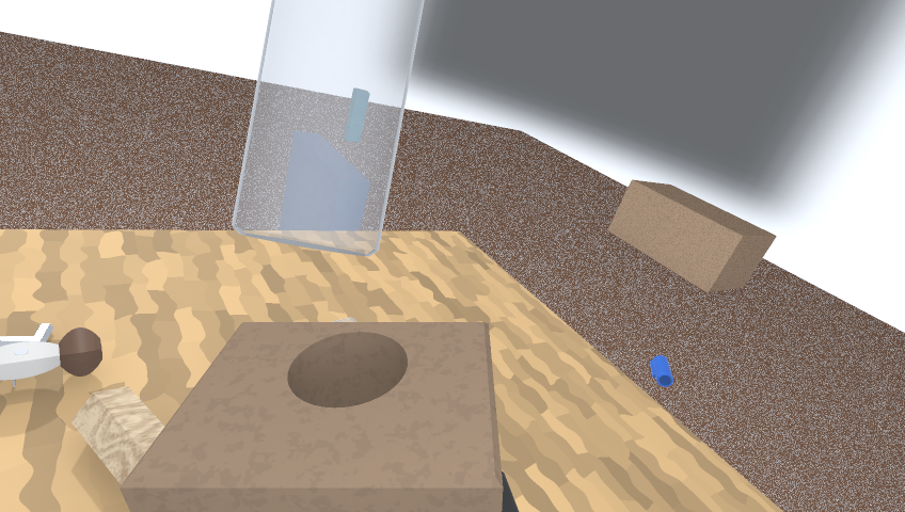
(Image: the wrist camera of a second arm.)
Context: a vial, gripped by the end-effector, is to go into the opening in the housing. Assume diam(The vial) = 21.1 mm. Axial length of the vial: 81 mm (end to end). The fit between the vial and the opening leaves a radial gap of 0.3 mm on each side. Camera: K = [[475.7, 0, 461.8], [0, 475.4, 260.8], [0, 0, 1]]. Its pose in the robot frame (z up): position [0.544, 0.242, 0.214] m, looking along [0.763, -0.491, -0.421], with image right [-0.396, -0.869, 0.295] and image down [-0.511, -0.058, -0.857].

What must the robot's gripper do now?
Tilt the vial's rear end 18 deg left and 21 deg toward the camera, pivoting on its leading end. Move the vial 4 mm right and 4 mm away from the camera. Then guide it straight in.
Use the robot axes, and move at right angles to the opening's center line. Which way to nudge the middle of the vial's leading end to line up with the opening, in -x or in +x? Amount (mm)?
+x, 4 mm
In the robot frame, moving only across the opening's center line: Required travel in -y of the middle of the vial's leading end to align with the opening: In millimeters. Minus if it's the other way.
+4
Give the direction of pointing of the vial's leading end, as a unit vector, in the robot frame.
[-0.42, 0.09, -0.90]
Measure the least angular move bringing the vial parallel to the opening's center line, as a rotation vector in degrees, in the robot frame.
[-20, -17, 7]
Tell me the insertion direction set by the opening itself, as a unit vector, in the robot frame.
[-0.12, -0.27, -0.96]
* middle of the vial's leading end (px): [307, 244]
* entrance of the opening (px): [348, 365]
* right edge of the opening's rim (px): [406, 354]
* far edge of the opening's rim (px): [343, 333]
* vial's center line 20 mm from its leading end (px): [330, 113]
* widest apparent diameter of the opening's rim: 122 px
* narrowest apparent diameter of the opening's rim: 73 px
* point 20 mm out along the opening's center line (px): [336, 270]
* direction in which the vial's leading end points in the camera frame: [-0.18, 0.98, 0.02]
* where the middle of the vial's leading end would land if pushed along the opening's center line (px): [329, 384]
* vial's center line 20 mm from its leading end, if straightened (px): [285, 106]
